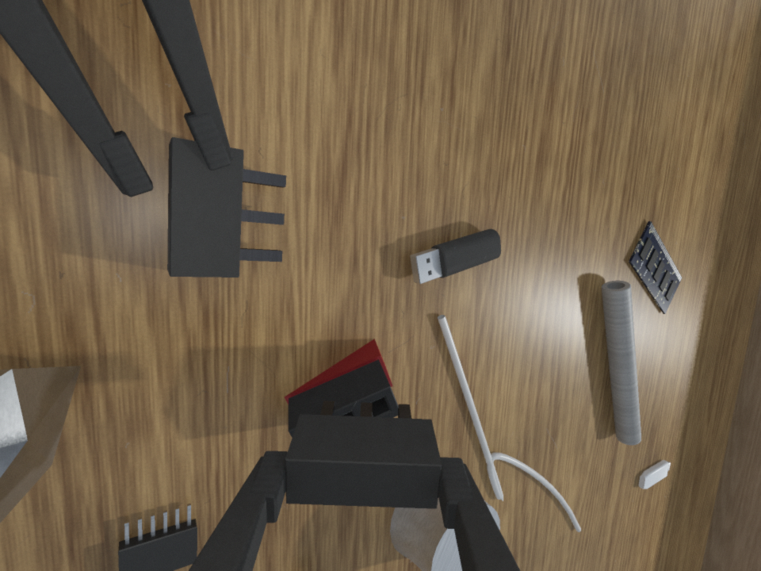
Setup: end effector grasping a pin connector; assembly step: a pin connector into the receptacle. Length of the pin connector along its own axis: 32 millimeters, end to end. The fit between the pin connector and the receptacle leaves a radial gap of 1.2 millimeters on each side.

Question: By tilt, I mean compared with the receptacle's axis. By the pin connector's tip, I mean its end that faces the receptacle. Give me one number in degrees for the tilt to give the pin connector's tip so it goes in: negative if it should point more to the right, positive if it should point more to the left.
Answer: +11°

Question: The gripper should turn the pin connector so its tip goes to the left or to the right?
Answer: So the tip goes to the left.

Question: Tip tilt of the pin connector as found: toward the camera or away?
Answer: As found, the tip is tilted 5° away from the camera.

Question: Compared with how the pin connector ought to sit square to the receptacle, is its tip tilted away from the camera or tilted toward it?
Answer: Away from the camera

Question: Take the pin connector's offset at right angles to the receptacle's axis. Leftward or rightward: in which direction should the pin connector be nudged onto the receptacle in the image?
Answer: Leftward

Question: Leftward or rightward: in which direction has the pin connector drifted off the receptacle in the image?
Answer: Rightward

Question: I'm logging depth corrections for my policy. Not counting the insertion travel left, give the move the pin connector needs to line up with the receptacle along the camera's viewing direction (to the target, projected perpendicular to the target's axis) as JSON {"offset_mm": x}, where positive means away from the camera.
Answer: {"offset_mm": 8}

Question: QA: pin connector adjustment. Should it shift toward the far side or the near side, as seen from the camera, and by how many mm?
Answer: Far side, 8 mm

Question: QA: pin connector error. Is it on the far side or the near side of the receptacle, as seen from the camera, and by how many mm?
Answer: Near side, 8 mm

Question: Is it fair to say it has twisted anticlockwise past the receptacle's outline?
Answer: No

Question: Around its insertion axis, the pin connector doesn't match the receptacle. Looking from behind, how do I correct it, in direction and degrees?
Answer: Counter-clockwise by 23°

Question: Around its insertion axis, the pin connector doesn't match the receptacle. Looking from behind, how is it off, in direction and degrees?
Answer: Clockwise by 23°
